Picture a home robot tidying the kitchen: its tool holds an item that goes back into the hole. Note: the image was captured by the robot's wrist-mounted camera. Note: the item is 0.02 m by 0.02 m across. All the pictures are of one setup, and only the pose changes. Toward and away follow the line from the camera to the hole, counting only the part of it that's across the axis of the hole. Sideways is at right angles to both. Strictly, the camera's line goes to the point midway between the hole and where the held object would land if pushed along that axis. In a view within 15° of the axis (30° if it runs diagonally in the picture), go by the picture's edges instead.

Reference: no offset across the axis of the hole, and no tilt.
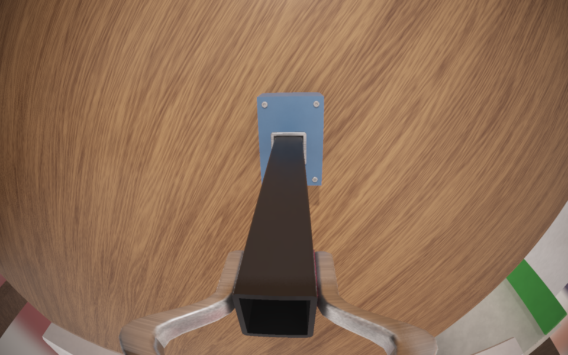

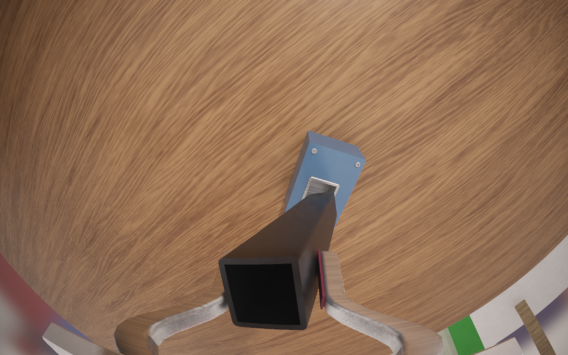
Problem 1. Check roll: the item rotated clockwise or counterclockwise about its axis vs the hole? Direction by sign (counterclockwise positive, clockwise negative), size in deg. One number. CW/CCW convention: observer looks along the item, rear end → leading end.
28

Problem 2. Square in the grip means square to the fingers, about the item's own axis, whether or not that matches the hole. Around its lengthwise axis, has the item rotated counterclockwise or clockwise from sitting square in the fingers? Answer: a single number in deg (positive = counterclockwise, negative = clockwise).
8

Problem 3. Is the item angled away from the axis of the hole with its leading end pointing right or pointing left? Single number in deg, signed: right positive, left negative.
7
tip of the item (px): (322, 205)

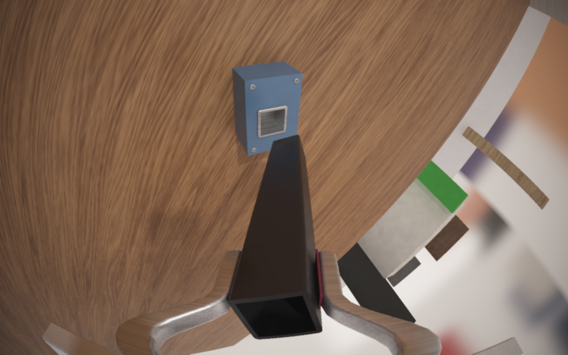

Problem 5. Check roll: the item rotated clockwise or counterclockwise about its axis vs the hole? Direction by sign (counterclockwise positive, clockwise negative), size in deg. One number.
15

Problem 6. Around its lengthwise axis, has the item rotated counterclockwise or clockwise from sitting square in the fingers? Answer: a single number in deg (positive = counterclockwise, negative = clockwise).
15

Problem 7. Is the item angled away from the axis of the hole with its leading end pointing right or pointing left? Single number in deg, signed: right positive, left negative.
11
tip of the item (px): (289, 150)

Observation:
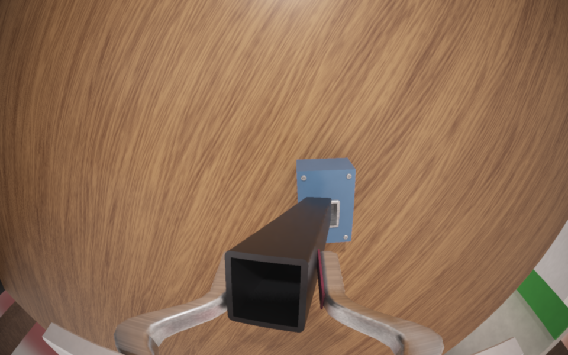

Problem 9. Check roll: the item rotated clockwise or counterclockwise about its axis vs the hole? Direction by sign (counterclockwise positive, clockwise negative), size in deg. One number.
-2

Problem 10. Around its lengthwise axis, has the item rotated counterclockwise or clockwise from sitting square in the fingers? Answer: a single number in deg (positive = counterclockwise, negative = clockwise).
-2

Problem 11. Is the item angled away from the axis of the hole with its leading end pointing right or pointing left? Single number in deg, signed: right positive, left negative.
6
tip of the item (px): (317, 210)

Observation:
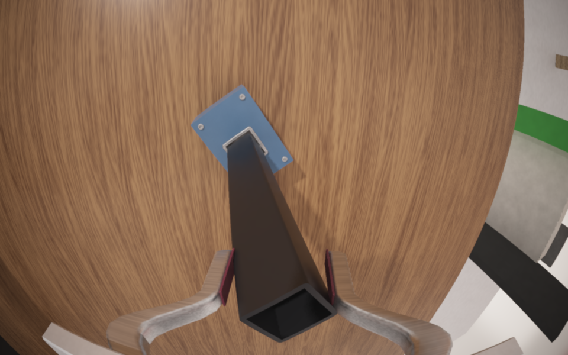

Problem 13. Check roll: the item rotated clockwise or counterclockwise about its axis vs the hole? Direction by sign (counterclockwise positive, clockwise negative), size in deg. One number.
0

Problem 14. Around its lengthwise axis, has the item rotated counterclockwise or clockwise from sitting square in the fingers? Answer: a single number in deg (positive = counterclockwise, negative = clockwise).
31

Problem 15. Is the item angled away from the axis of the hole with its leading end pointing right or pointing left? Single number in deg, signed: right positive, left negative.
0
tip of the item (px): (245, 151)

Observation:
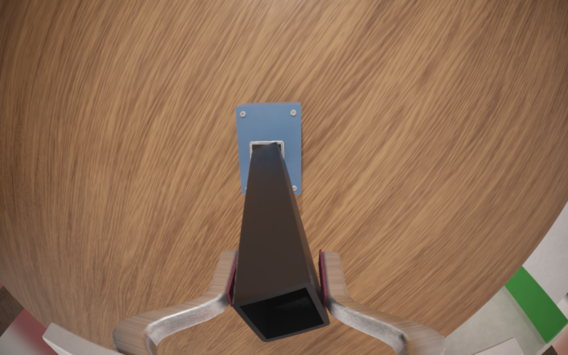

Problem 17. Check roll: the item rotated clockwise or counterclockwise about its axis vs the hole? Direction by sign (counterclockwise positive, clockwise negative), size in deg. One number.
19

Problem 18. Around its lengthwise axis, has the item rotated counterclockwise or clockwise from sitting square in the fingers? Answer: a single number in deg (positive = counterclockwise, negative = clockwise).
19

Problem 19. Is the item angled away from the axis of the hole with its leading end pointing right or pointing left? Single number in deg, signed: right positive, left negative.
-7
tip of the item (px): (268, 158)

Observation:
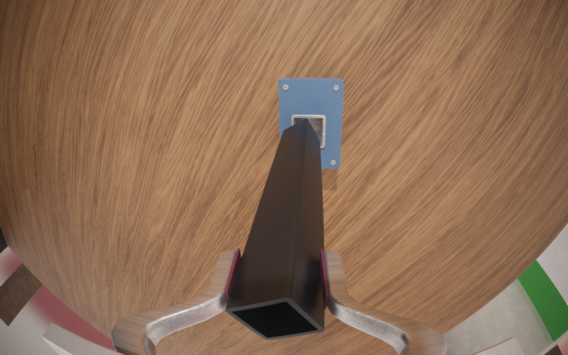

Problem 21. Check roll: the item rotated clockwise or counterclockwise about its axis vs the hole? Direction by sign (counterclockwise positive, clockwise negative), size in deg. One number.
30

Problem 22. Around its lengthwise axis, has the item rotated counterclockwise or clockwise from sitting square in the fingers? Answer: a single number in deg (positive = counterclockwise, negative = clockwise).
30

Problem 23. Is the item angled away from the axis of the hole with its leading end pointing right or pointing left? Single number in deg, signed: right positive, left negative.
-1
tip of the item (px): (301, 136)

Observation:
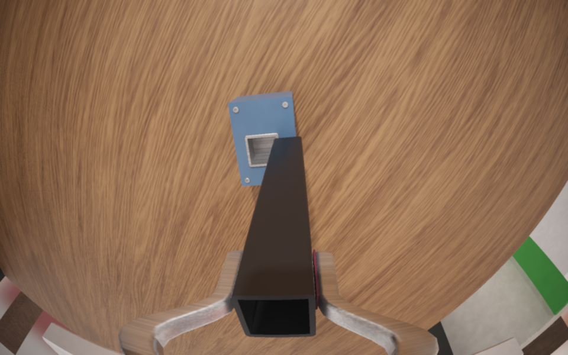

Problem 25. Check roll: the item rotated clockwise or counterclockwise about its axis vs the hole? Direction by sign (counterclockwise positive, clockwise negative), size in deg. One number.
0

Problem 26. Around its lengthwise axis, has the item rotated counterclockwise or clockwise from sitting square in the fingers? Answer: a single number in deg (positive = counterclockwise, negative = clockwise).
4

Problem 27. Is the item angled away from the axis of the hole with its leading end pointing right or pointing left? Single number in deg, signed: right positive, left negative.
1
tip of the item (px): (288, 150)
